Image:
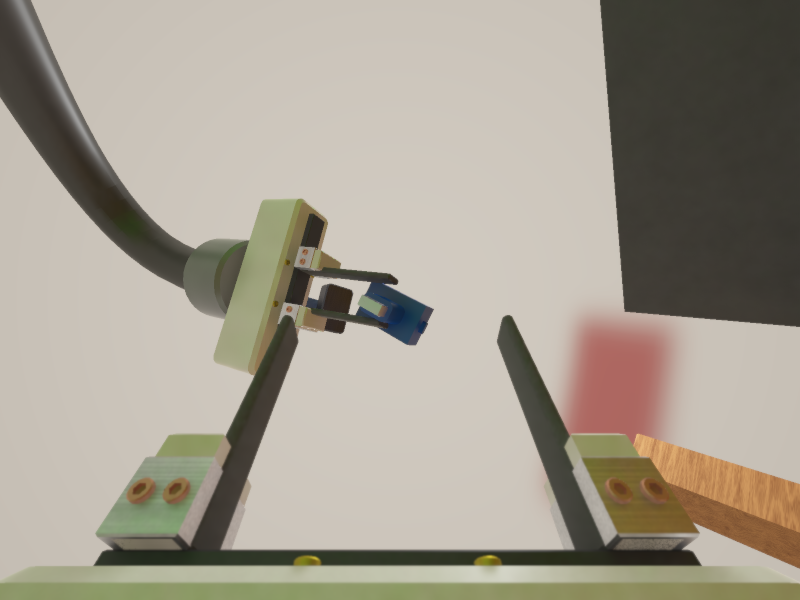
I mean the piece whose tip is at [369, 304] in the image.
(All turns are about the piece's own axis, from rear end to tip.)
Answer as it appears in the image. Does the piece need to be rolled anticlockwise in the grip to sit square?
yes
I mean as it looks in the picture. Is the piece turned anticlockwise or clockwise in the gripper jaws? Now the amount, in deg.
clockwise, 18 degrees
